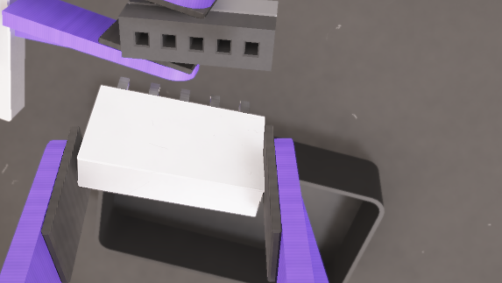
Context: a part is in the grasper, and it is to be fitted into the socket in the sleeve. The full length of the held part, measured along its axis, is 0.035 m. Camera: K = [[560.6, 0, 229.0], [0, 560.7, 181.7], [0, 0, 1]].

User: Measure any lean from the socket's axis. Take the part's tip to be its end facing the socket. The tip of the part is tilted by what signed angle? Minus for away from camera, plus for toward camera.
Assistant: +6°
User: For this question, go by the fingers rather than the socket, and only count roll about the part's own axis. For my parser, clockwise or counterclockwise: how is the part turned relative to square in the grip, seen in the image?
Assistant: clockwise
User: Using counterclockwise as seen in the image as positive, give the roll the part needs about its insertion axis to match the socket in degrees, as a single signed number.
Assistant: 10
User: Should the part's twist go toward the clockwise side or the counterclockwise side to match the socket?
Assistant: counterclockwise
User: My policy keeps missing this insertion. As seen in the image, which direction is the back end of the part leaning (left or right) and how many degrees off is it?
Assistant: Right, 6 degrees
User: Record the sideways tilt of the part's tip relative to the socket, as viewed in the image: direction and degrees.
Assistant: Left, 6°
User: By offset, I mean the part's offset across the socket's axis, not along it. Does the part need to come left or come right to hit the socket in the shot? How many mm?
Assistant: Left, 1.5 mm
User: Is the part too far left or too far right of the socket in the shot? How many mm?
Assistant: Right, 1.5 mm
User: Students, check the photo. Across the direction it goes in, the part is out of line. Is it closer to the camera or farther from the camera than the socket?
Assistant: Farther
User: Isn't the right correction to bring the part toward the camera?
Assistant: Yes
